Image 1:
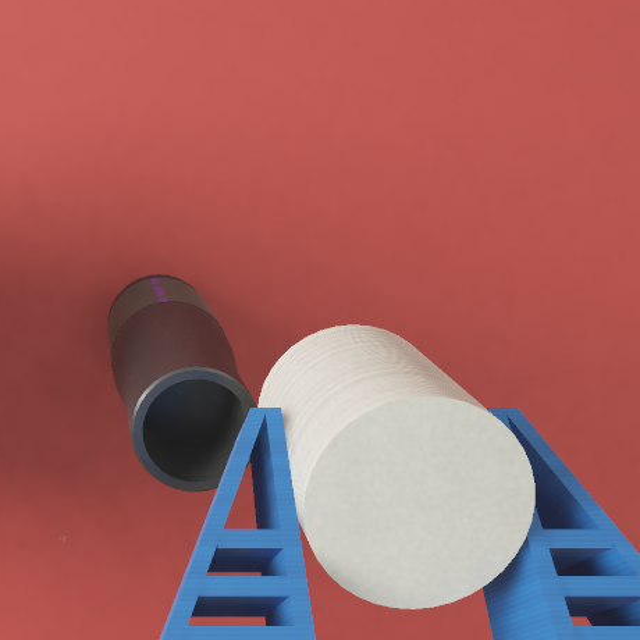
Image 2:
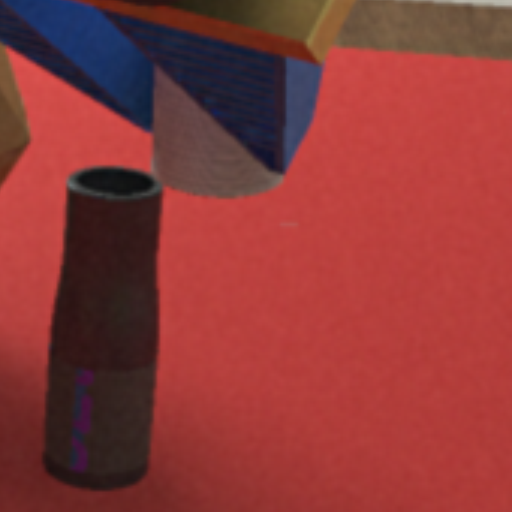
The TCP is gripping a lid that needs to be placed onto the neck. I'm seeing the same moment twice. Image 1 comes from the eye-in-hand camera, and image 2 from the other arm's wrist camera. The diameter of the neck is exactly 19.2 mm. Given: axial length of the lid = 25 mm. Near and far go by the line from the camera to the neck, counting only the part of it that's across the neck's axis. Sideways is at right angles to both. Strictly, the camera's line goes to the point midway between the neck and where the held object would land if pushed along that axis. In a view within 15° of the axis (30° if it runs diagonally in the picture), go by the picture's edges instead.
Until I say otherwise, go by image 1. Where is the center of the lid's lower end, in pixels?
[348, 411]
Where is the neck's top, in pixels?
[196, 430]
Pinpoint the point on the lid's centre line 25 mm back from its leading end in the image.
[417, 503]
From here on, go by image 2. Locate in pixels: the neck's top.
[115, 181]
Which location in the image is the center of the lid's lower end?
[217, 172]
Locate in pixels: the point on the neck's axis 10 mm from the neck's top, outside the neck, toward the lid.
[119, 132]
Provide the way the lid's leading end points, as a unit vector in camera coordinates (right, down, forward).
[-0.02, 0.90, 0.43]
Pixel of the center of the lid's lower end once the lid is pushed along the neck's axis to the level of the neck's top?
[214, 202]
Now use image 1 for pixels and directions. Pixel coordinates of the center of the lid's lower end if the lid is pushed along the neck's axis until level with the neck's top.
[335, 397]
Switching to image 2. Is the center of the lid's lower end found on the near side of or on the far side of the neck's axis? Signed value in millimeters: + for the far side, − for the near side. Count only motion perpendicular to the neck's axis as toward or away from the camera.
-7.7
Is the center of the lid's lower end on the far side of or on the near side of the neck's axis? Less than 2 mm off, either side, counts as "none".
Near side
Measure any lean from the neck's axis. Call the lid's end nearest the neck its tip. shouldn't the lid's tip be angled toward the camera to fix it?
yes
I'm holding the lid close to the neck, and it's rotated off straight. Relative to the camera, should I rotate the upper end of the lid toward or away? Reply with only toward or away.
away
